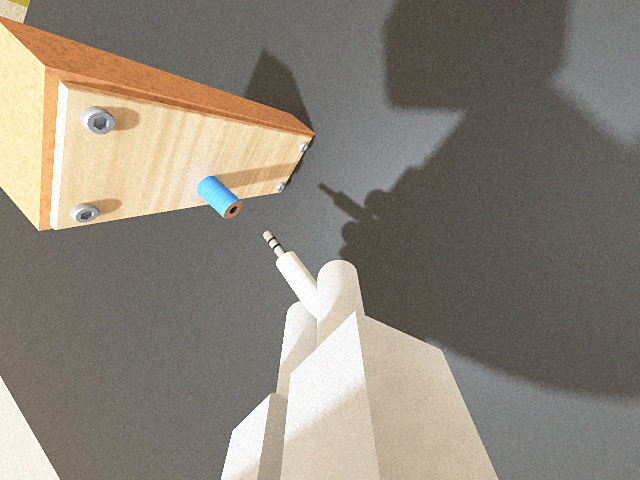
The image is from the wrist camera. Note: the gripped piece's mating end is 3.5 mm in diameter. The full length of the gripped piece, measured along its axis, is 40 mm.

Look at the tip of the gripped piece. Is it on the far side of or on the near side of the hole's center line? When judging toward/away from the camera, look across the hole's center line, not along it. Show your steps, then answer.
Tip at (266, 232), hole at (233, 209)
Gap along the axis ≈ 14.9 mm
Pushed straight in, it lands at (239, 208)
Its miss has a component of 3.3 px to the far side
Scale that way ≈ 1.23 px/mm
Offset = 3.3 / 1.23 = 2.7 mm
Answer: Far side

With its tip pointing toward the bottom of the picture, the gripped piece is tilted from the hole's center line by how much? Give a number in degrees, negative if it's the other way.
-10

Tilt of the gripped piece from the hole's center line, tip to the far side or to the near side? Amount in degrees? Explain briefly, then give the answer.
If it were straight, the gripped piece would be seen about 71° from end-on
It's seen about 56° from end-on
Its rear end leans 71 - 56 = 15° to the near side, so its tip points to the far side
Answer: Far side, 15°

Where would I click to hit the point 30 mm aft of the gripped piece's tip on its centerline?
(310, 293)

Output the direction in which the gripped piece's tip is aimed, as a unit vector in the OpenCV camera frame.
[-0.58, -0.69, 0.44]

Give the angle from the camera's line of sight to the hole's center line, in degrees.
63°

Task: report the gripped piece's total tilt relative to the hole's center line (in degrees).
18°
